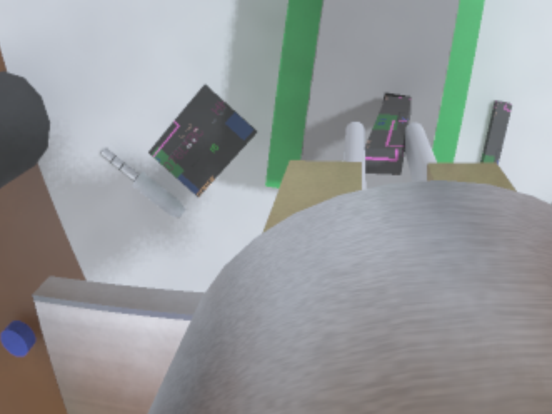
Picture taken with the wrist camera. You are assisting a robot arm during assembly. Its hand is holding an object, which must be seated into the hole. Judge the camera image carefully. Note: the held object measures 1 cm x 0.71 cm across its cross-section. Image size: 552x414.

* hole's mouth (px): (396, 104)
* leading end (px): (398, 105)
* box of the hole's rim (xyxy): [381, 92, 412, 116]
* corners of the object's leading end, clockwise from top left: (386, 96), (411, 97), (410, 114), (385, 113)
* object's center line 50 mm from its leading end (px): (389, 137)
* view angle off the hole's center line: 13°
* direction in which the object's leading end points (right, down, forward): [0.12, -0.20, 0.97]
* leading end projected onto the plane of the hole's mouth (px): (397, 101)
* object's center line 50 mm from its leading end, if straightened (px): (408, 141)
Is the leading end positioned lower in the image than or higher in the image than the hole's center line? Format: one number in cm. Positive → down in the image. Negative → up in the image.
-0.13
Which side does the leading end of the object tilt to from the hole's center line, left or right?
right
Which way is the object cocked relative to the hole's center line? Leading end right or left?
right
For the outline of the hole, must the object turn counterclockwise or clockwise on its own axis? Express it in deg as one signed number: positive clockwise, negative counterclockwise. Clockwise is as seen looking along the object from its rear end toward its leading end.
8
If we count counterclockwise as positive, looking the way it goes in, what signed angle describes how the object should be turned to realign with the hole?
-8°
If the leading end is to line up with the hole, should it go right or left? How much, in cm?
left, 0.02 cm
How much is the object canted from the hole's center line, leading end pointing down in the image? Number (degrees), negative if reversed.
1
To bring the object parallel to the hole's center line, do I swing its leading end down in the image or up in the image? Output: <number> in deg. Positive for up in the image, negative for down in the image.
1
